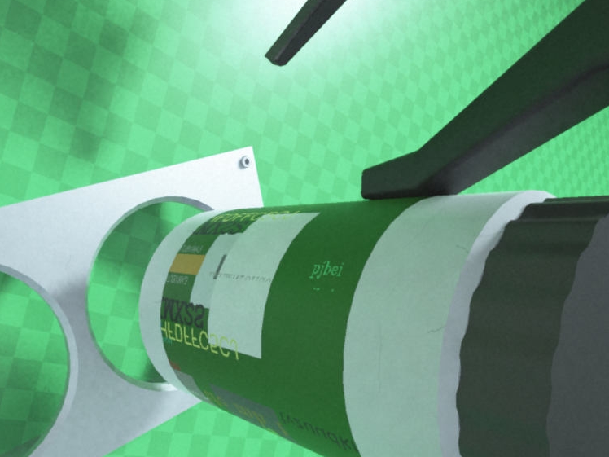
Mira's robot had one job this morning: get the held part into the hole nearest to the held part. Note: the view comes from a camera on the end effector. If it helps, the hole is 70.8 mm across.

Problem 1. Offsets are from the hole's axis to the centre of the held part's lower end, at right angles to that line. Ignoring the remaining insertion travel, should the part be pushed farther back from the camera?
No.
